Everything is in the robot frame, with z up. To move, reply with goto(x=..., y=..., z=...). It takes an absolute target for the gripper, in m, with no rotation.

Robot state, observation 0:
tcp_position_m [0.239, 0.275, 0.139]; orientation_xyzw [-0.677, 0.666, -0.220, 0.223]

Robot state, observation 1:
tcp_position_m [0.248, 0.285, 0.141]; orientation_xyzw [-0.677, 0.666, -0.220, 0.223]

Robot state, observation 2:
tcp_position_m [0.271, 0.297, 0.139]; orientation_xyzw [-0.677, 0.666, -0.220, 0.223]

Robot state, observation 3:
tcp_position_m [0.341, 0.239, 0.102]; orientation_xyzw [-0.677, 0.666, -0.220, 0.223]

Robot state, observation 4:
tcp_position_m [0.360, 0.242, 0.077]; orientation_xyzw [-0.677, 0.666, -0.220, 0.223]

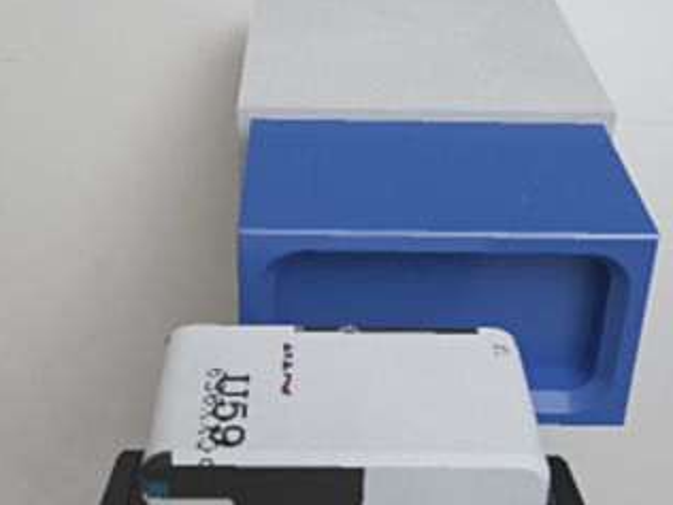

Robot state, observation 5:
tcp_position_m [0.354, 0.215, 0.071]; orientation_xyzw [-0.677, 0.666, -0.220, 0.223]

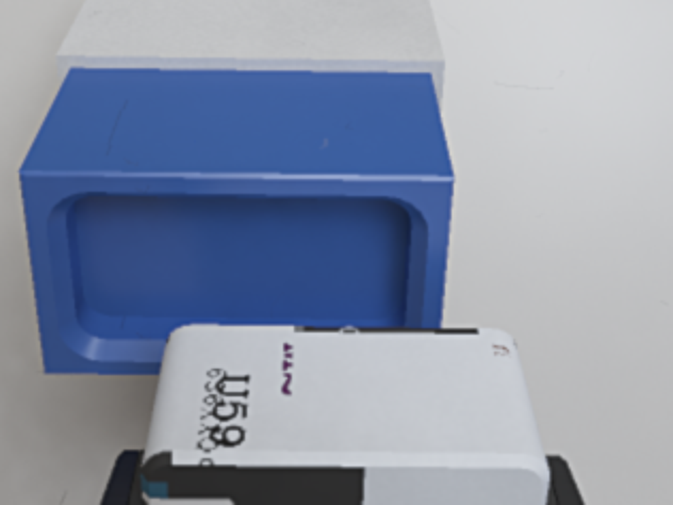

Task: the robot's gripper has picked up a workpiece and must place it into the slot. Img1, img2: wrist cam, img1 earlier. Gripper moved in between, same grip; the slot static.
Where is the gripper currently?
[0.354, 0.215, 0.071]
